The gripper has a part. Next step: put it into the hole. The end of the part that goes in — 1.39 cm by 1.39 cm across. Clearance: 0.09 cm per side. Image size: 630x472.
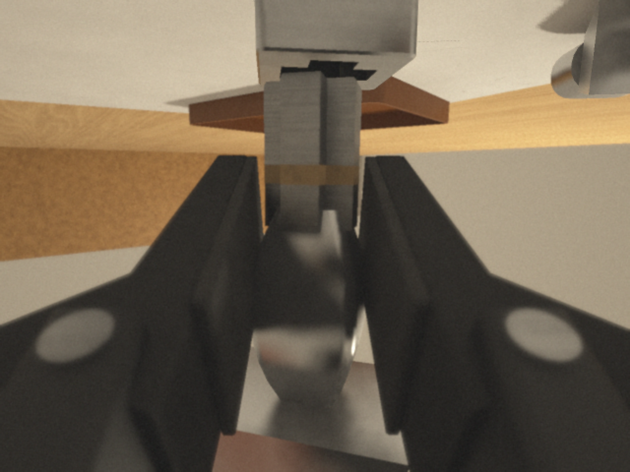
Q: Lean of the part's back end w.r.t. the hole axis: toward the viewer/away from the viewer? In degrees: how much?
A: 0 deg
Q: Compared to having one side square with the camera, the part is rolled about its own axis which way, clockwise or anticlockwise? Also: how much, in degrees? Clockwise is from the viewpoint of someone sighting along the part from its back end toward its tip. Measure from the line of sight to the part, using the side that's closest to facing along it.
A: 15 deg anticlockwise
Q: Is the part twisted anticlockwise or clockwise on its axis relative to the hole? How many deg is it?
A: 22 deg anticlockwise
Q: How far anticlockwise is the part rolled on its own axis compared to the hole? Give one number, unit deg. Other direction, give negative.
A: 22
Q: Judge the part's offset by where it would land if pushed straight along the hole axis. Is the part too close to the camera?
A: Yes.
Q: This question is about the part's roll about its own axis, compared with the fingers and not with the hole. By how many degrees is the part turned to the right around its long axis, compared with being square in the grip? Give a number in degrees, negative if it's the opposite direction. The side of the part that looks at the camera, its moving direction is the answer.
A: -16
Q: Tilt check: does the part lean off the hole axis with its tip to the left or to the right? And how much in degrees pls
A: 1 deg right
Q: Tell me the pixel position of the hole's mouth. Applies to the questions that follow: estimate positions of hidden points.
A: (326, 74)
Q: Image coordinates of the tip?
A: (313, 83)
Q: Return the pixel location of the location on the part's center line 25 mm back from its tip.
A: (311, 245)
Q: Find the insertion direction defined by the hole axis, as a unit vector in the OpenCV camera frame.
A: [0.00, -0.99, -0.17]
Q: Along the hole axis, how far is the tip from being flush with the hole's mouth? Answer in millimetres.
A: 3 mm
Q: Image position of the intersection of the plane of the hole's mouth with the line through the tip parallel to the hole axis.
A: (313, 62)
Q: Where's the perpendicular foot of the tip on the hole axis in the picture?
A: (326, 93)
